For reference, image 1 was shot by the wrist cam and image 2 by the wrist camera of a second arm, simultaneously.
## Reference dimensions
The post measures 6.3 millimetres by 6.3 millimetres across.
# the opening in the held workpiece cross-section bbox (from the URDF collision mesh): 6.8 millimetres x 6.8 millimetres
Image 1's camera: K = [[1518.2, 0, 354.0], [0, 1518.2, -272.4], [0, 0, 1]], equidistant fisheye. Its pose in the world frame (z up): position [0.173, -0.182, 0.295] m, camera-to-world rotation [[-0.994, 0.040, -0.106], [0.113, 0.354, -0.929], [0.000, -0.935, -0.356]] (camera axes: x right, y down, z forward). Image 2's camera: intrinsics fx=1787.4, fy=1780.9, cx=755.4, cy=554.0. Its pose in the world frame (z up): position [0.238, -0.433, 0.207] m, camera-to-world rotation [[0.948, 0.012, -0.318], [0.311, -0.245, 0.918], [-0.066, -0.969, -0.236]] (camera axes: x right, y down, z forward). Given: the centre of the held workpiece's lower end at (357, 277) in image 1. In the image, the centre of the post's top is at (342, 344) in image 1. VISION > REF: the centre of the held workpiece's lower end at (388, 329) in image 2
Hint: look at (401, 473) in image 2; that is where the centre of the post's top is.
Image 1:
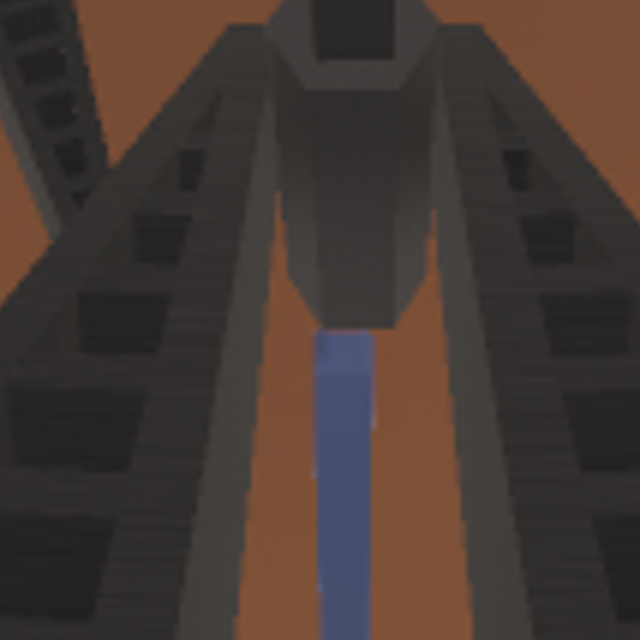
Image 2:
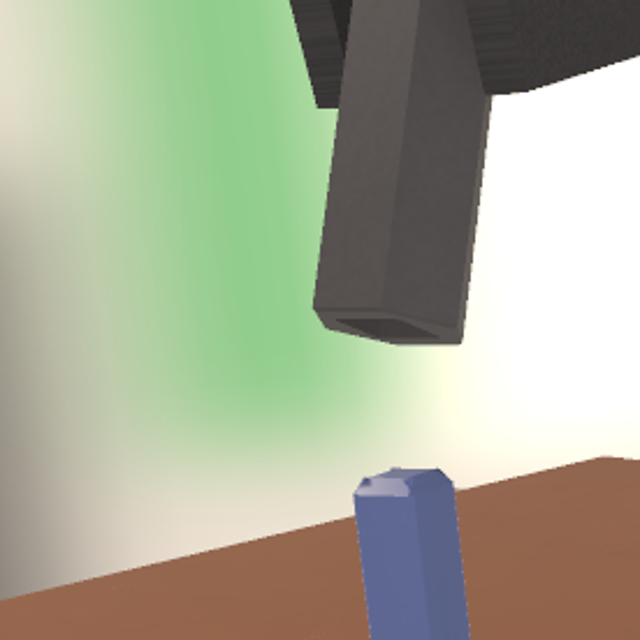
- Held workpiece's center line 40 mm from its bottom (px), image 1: (352, 53)
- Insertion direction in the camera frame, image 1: [0.00, 0.93, 0.36]
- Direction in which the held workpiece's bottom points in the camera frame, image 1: [0.01, 0.74, 0.68]
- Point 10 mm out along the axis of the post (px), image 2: (388, 356)
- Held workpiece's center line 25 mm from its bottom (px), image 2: (424, 48)
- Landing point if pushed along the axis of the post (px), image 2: (404, 466)
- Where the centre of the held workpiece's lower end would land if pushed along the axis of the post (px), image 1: (357, 360)
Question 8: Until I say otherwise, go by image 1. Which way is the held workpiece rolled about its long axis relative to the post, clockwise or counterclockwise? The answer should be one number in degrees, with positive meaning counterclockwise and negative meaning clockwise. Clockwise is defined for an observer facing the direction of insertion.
0
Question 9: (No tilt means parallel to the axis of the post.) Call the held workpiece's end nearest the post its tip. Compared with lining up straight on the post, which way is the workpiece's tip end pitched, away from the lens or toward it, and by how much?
Away from the lens, 22°
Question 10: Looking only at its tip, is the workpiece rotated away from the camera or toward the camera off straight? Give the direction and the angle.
Away from the camera, 22°
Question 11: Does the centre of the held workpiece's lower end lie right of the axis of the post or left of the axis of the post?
Right
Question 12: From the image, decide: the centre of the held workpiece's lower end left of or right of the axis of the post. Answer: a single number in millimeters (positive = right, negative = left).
+1.5
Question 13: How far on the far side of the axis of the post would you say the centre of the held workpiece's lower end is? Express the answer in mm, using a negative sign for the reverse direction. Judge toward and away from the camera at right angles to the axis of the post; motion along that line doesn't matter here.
-2.6
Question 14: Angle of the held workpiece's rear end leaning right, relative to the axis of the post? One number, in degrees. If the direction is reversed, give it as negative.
-1
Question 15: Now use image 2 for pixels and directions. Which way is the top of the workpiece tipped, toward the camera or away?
away
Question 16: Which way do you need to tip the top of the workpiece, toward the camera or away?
toward
